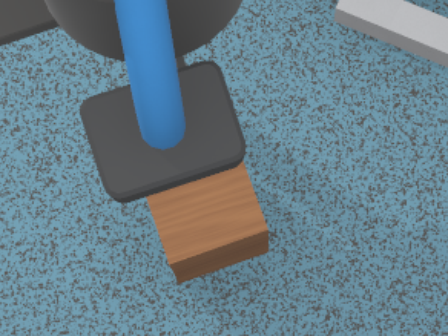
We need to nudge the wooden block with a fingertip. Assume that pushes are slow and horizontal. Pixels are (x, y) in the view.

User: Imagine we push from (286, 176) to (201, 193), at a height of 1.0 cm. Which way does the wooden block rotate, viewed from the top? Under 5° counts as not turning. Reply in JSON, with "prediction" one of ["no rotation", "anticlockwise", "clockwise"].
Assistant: {"prediction": "anticlockwise"}
